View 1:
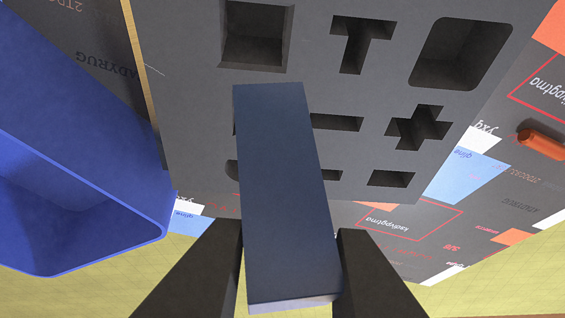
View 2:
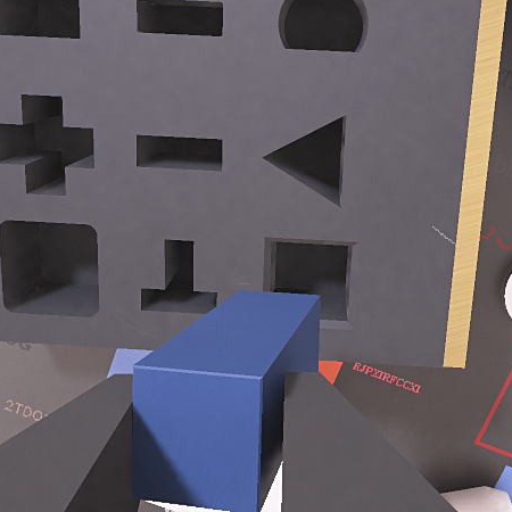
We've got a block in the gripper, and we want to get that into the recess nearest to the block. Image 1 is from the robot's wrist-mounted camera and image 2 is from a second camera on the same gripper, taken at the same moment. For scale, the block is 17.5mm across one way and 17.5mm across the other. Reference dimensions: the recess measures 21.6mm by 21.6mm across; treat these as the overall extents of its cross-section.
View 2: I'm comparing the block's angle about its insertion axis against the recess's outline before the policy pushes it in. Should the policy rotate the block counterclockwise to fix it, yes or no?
No.

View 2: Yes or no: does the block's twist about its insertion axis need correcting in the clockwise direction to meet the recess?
Yes

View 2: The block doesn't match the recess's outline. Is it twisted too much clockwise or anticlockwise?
anticlockwise

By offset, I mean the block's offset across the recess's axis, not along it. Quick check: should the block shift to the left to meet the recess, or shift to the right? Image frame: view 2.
It should shift to the right.

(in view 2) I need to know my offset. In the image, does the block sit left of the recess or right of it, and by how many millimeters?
Left of it, 5.9 mm

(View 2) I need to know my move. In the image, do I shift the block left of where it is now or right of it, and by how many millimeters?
Right of it, 5.9 mm

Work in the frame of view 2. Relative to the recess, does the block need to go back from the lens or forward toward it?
Back from the lens, 1.5 mm.

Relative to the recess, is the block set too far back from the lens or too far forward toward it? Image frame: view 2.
Too far forward toward the lens, 1.5 mm.

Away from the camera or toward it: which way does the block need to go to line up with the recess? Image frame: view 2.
away

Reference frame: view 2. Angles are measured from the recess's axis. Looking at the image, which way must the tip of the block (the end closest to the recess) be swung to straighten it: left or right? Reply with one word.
left

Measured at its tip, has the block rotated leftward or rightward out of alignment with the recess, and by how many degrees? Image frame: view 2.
Rightward, 9°

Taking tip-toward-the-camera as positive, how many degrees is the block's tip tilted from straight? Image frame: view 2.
-11 degrees

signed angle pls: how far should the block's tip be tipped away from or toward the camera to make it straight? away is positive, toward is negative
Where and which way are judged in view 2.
-11°
